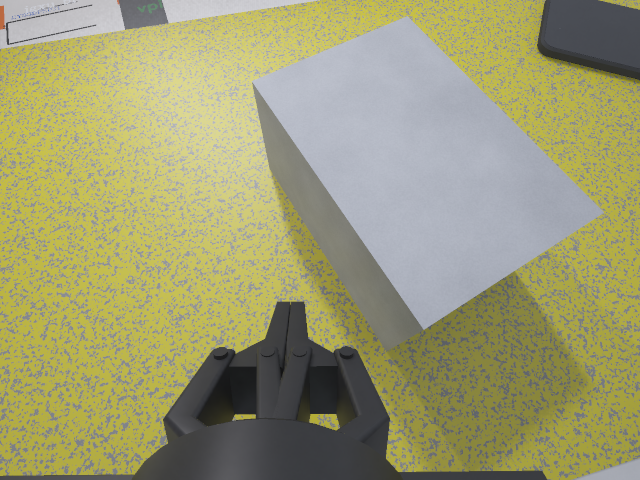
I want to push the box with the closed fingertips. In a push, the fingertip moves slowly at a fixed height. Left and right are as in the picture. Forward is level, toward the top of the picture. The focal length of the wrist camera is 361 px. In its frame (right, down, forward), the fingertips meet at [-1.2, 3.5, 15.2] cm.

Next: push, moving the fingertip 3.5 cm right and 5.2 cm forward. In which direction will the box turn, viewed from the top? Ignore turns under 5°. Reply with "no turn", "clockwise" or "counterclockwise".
no turn

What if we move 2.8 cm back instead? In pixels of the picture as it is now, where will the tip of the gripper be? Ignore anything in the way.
[289, 393]

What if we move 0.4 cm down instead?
[291, 323]

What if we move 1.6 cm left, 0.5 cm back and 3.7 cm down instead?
[263, 345]

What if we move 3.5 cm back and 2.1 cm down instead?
[291, 412]
